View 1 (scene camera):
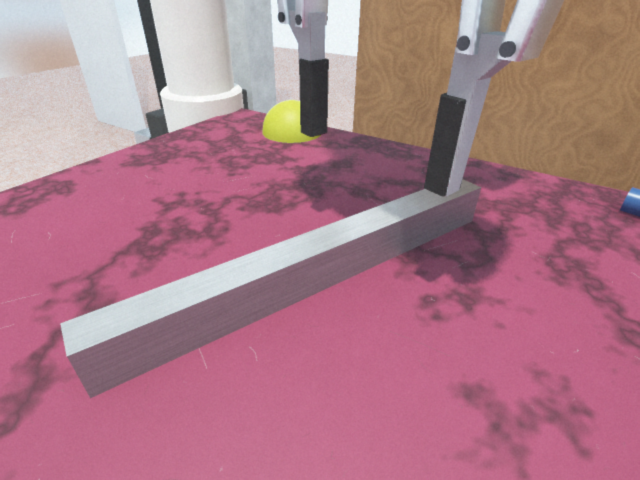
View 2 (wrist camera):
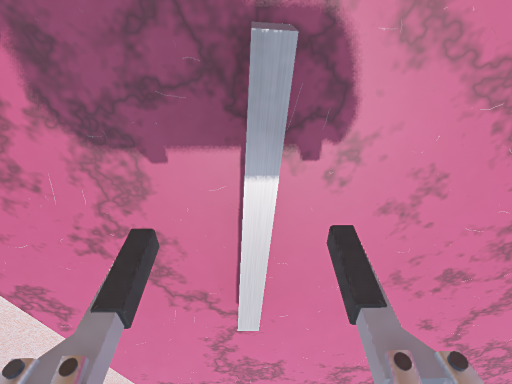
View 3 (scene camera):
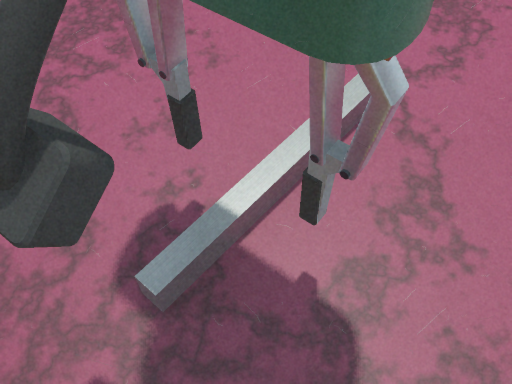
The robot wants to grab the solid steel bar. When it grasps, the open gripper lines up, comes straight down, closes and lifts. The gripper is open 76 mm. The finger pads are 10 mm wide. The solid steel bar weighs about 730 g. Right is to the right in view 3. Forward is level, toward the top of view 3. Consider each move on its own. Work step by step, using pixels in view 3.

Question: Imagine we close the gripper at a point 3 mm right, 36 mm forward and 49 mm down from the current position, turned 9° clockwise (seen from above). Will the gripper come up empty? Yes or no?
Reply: Open fingertips: (218, 145) and (296, 209)
Their height above the table: 6 mm
Way in: clear.
The fingers overlap it by 18 mm from their tips.
Width at the pads: 17 mm
Once gripped, the pads press on it head-on.
Weight: about 730 g
Center of mass: (273, 177), 5 mm horizontally from the middle of where it's gripped
The pads can hold that.
Answer: No

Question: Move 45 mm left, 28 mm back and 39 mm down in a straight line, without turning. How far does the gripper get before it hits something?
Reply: Path of the gripper's tip: (248, 174) to (173, 252)
Height above the table: 55 mm to 17 mm
Nothing is in the way.
Answer: All the way
